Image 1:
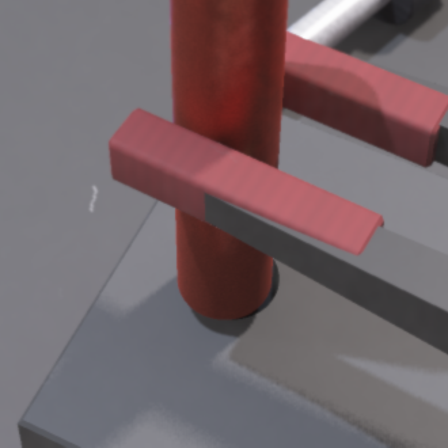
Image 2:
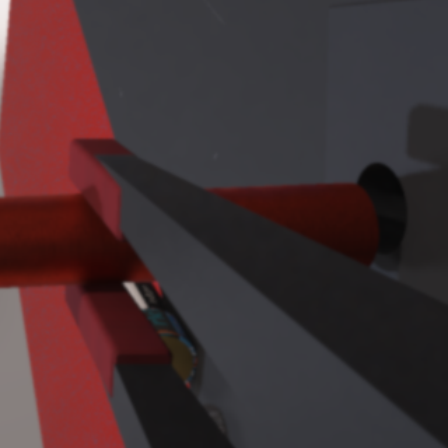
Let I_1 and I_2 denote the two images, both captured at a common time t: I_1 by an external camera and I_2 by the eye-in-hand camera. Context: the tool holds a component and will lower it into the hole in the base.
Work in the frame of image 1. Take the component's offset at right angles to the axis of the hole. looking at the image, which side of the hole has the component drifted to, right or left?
left
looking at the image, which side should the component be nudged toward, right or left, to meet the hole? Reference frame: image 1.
right
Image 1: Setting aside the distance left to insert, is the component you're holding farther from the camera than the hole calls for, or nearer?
Nearer
